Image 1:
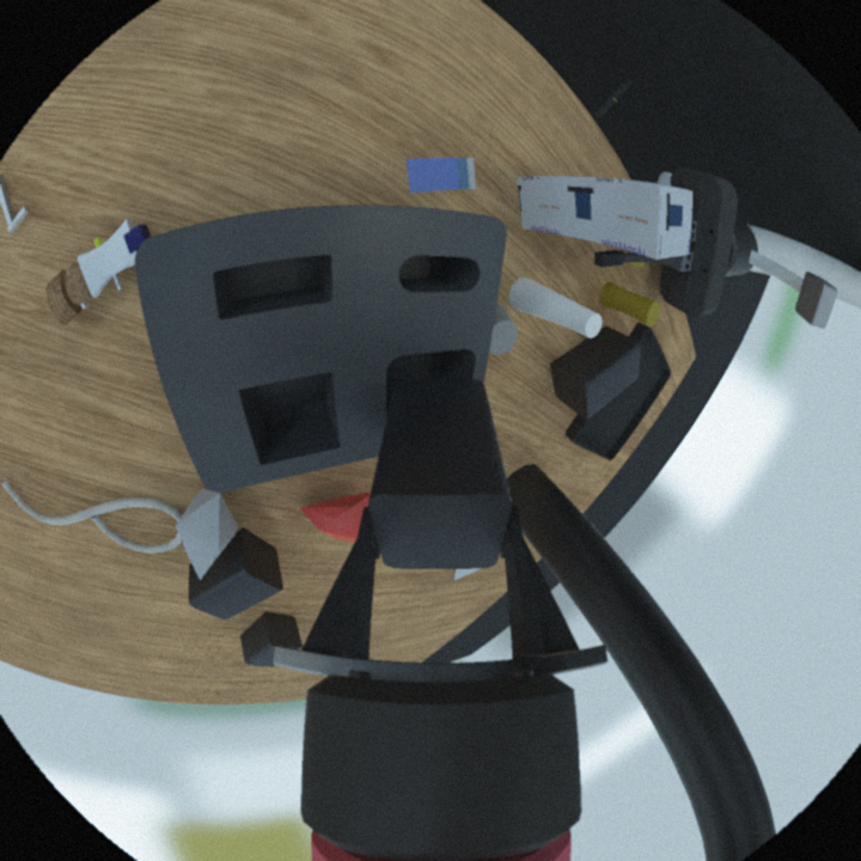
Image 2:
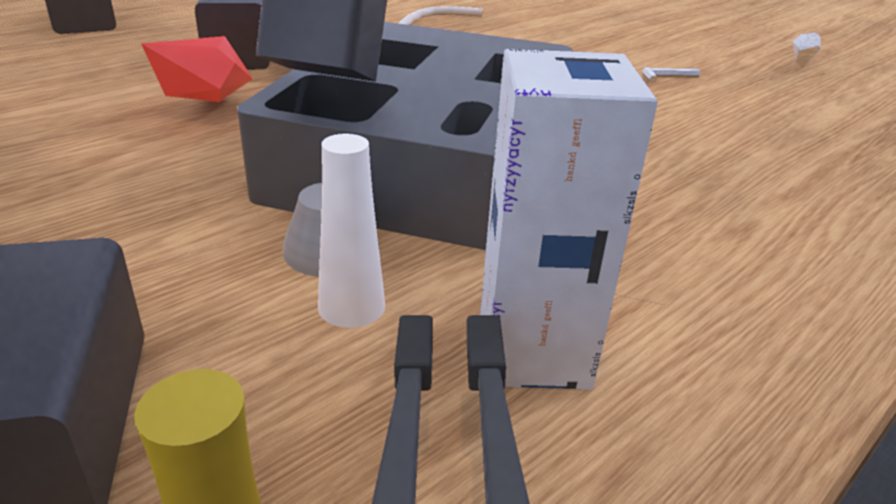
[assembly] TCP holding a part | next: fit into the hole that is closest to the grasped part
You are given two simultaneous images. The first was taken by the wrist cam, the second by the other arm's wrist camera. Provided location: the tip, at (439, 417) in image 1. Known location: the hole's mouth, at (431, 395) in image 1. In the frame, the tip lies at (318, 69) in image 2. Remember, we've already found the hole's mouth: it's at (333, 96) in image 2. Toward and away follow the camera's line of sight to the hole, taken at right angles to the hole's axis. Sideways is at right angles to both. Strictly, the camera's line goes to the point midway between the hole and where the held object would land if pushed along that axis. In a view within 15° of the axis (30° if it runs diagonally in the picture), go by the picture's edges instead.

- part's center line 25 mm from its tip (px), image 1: (440, 452)
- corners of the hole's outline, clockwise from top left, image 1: (386, 357), (477, 348), (465, 425), (387, 442)
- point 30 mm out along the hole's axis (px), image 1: (461, 430)
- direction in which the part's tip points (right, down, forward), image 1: [0.00, -0.61, 0.79]
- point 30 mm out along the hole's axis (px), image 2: (330, 22)
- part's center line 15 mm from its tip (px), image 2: (323, 31)
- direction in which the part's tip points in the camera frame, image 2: [-0.16, 0.98, 0.14]
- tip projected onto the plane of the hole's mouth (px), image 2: (320, 94)
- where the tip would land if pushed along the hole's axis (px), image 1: (430, 406)
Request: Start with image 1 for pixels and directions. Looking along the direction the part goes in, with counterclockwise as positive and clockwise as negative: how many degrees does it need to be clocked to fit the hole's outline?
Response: -5°
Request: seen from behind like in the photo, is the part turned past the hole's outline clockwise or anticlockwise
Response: anticlockwise
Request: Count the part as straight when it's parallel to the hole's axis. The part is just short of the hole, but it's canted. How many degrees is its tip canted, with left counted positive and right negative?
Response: -20°
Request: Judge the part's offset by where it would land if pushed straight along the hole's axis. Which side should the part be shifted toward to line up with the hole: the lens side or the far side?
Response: the lens side
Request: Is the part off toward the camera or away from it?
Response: away
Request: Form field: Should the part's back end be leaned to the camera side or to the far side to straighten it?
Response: The back end should be leaned 16° to the far side.
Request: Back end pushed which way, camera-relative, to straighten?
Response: Away from the camera.
